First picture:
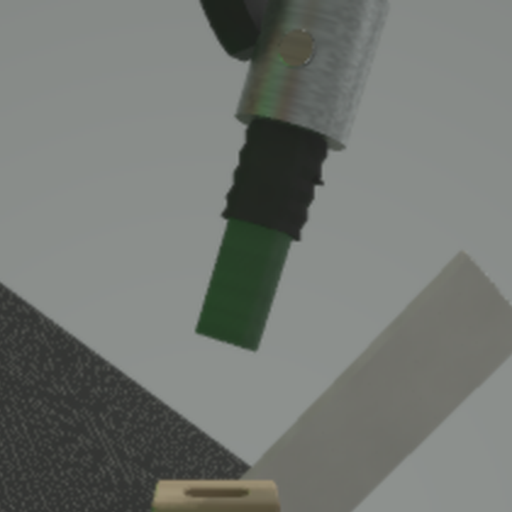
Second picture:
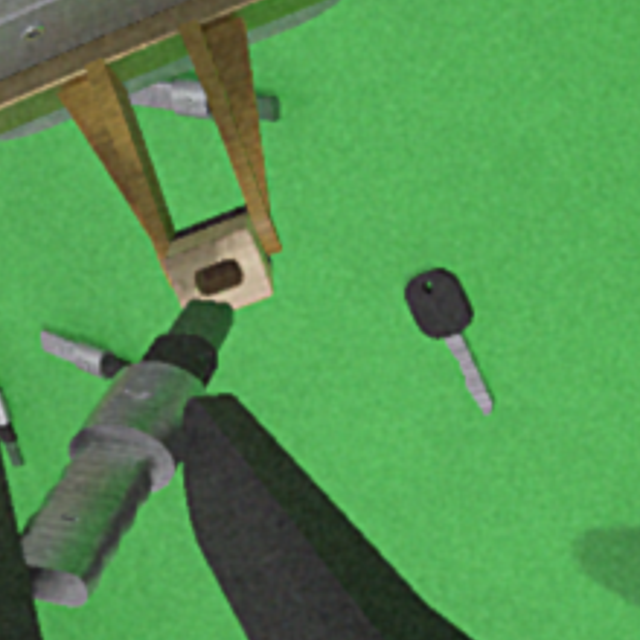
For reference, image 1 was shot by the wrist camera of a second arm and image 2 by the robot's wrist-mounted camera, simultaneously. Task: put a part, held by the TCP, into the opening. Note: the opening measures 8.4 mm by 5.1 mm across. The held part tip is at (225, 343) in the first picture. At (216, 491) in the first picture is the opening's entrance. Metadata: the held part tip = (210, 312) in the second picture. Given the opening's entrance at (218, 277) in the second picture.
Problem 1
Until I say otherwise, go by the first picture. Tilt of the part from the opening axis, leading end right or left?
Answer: left

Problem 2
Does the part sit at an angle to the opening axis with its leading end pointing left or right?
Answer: left

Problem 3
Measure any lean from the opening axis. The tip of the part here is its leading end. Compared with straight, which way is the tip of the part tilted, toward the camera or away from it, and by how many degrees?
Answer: Toward the camera, 7°

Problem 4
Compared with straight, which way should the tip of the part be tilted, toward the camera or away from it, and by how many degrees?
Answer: Away from the camera, 7°

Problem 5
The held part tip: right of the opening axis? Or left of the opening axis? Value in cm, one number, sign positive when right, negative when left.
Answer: 0.12

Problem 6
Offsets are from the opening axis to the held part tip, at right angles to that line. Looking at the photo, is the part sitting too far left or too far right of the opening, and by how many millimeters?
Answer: Too far right, 1.2 mm

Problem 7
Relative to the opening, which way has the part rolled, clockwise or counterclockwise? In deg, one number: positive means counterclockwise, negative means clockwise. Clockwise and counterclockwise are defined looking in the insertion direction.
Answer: -22

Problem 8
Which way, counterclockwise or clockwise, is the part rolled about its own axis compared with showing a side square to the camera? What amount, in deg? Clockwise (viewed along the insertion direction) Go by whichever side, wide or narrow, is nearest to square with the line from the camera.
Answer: clockwise, 20°

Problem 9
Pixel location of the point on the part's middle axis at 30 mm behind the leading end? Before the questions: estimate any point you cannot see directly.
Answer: (300, 96)

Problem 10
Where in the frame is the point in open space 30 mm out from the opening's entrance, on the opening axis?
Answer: (216, 250)

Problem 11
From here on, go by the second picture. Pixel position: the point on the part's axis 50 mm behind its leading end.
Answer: (97, 496)

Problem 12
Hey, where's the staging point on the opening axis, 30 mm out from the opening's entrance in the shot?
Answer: (212, 322)

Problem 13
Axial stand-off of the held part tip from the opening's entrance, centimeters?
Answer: 1.89 cm

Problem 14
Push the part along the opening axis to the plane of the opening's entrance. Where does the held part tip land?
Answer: (214, 285)

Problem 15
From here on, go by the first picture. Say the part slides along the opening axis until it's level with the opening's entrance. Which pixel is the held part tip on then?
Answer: (225, 489)

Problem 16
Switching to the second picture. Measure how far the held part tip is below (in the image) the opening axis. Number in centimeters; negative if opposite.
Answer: 0.14
